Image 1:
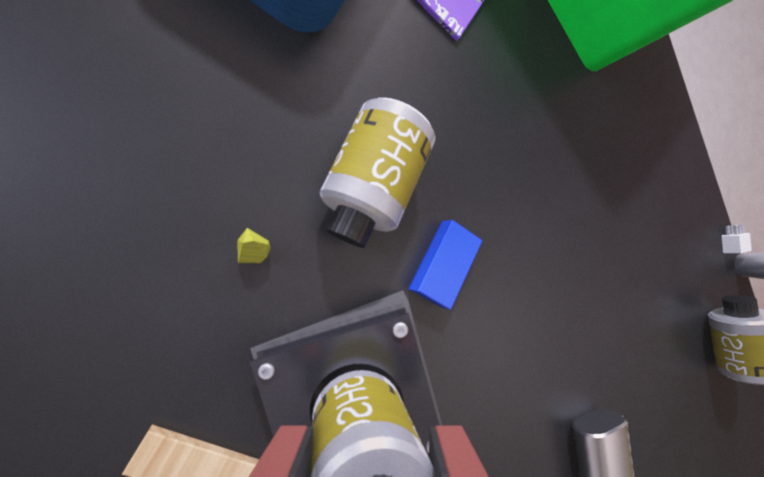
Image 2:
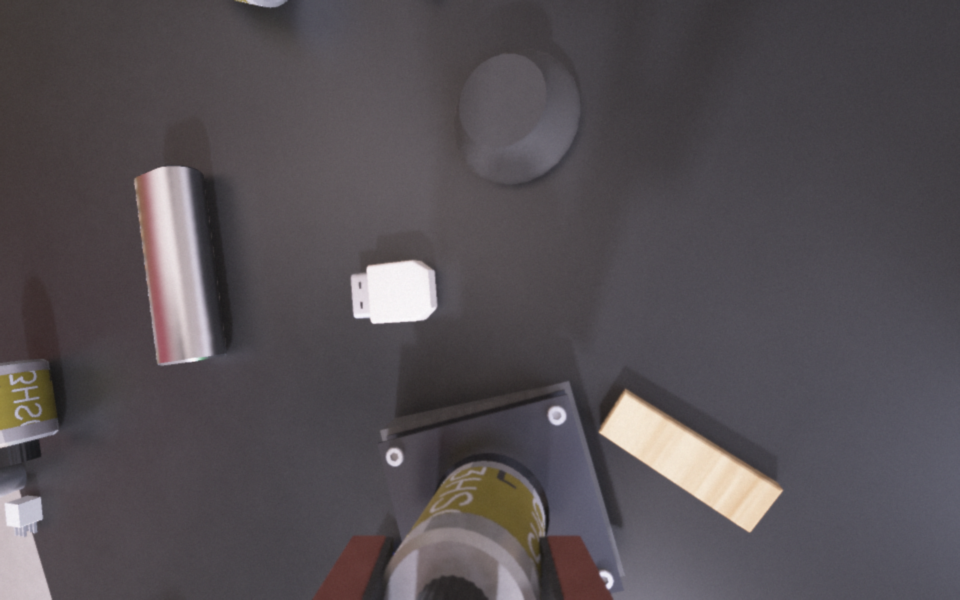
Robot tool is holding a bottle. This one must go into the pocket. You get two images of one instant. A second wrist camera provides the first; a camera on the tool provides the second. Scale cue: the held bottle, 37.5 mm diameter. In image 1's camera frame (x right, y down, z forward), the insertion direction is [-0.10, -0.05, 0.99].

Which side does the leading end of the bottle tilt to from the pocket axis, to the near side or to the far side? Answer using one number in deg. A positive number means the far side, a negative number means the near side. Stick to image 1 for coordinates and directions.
1

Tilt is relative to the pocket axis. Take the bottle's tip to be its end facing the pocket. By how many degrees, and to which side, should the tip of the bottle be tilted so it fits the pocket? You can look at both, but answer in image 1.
5° to the right

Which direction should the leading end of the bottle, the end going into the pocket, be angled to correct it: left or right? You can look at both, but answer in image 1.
right

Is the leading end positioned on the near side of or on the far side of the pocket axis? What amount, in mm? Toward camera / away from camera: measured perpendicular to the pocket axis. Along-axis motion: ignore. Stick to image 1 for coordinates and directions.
far side, 0.1 mm
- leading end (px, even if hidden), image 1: x=357, y=412
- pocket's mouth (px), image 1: x=357, y=409
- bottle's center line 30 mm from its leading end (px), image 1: x=367, y=460
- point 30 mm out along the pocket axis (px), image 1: x=359, y=459
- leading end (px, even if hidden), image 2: x=489, y=515
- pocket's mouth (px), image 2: x=489, y=513
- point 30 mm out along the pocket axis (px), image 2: x=481, y=563
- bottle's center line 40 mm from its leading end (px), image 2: x=462, y=592
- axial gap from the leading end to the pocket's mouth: 1.6 mm
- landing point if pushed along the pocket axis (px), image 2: x=489, y=513
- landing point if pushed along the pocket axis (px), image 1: x=357, y=409
